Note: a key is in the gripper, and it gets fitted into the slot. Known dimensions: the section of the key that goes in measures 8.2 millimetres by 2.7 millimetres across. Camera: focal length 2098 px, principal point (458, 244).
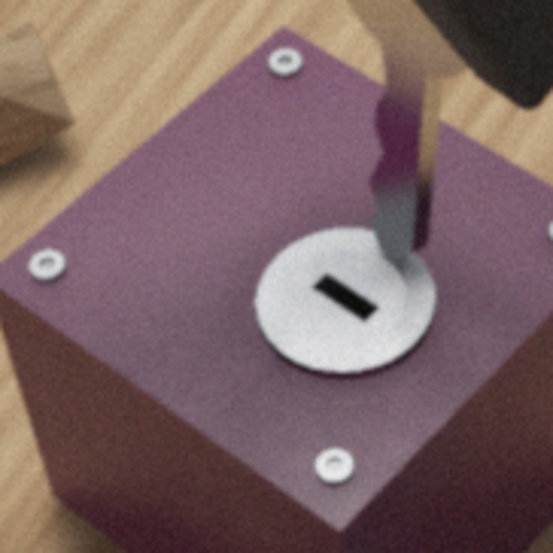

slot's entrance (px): (345, 297)
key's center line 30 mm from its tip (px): (409, 52)
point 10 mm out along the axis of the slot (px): (340, 244)
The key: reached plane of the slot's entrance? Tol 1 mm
yes
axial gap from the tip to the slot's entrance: 0.4 mm
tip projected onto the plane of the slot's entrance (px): (395, 251)
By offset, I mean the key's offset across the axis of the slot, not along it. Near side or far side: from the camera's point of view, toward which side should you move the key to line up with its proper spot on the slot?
Near side
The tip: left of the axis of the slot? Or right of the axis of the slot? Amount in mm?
right, 6.3 mm
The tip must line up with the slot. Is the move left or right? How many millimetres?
left, 6.3 mm
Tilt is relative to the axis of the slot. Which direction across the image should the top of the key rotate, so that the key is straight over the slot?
Left
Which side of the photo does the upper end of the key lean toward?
The right.
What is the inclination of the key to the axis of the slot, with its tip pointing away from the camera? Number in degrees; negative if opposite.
-7
